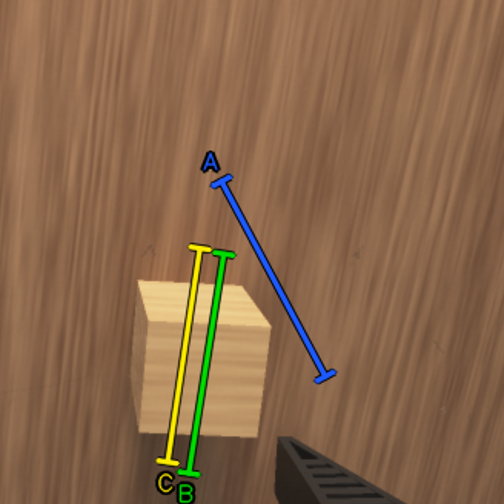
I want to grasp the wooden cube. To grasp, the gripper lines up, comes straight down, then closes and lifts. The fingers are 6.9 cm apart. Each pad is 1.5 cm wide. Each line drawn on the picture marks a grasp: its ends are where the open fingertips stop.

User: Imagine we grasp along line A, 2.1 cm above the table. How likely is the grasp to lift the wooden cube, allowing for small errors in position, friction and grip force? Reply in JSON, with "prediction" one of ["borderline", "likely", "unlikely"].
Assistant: {"prediction": "unlikely"}
